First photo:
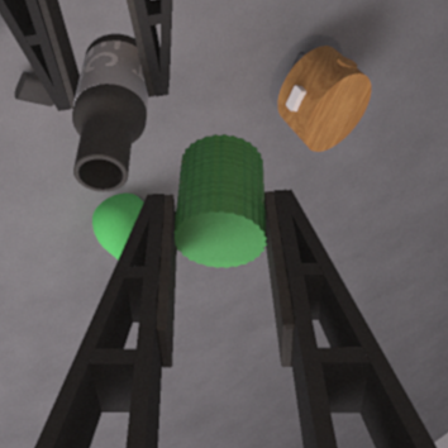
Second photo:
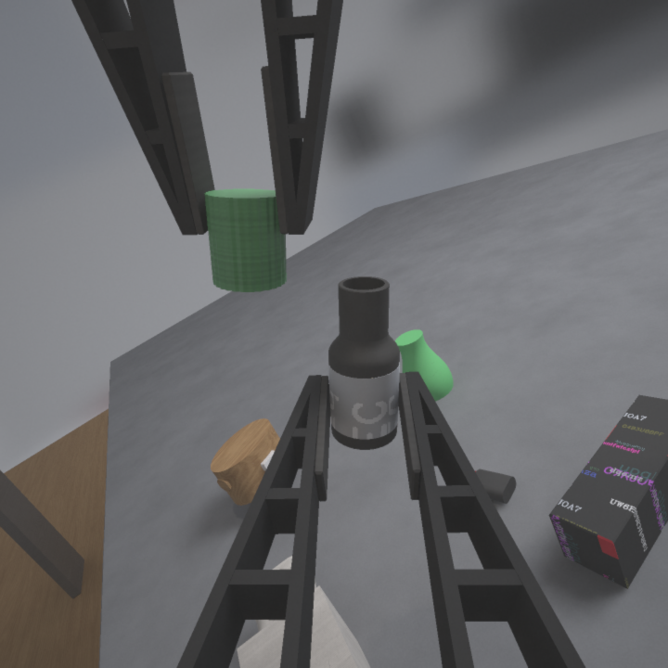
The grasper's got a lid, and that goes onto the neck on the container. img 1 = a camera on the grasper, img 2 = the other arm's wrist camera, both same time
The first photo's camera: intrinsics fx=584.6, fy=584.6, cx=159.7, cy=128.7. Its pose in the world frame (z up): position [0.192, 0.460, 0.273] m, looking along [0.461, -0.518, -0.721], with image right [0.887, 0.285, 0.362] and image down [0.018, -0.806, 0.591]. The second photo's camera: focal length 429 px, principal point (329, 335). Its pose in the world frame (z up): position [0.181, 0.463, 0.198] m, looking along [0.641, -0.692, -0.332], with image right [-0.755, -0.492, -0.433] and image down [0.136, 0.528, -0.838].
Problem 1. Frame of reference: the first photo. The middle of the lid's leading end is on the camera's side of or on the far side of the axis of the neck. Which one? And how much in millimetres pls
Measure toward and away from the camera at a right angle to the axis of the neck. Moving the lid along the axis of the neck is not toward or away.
Camera's side, 8 mm
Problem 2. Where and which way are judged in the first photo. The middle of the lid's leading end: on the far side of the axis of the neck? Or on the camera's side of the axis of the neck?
Camera's side
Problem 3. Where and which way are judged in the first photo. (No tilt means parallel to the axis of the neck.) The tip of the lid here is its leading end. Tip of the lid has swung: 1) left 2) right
2
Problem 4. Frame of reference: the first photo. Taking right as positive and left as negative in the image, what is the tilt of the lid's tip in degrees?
3.4°
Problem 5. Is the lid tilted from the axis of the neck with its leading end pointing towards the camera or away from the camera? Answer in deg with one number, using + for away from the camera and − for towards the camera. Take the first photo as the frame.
-0.3
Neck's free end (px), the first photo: (100, 174)
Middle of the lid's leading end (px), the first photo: (221, 163)
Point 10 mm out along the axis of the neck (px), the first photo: (95, 204)
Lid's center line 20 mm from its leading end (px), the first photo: (219, 230)
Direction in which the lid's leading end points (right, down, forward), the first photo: [0.10, -0.68, 0.73]
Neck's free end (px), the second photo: (363, 283)
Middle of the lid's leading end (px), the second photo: (250, 280)
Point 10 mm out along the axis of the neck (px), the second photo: (363, 247)
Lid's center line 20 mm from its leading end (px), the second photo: (246, 205)
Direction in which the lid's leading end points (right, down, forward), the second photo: [-0.02, 0.91, 0.42]
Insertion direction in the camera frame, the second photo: [0.03, 0.91, 0.41]
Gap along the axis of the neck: 2 mm
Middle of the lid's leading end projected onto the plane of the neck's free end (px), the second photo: (250, 286)
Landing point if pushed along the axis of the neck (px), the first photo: (221, 158)
